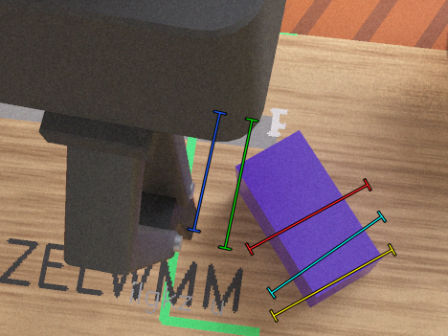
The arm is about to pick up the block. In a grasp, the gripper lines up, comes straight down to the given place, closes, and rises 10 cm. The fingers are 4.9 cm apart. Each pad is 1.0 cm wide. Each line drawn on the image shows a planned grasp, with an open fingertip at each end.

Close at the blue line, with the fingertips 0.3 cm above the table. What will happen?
The fingers miss it, and close on air.
